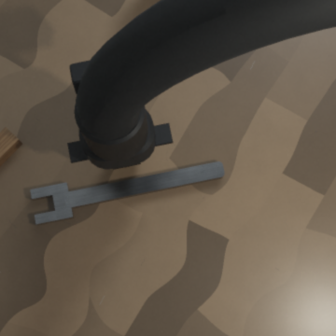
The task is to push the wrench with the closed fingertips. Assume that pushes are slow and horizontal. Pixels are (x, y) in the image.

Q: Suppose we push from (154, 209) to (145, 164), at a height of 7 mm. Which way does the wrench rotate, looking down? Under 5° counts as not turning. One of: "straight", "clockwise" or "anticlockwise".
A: anticlockwise
